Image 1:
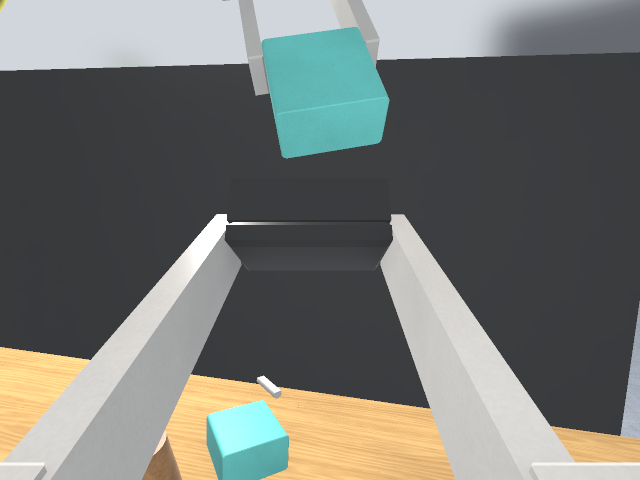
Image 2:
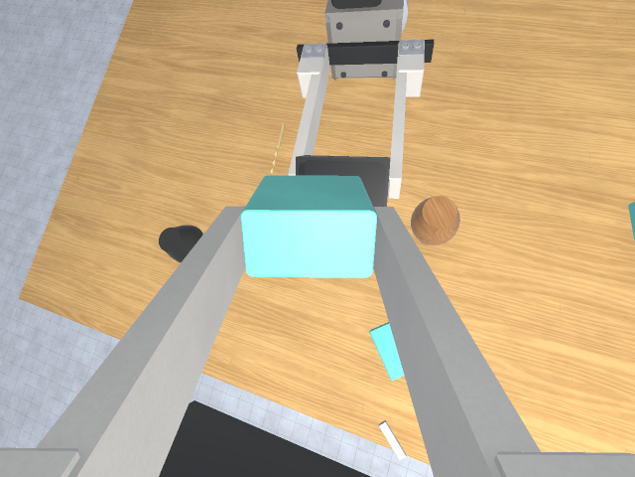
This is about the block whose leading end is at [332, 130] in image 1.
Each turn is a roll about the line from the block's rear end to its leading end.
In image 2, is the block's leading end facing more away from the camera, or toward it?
Away

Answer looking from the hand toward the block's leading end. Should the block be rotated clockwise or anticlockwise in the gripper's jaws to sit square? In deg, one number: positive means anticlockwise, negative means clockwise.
0
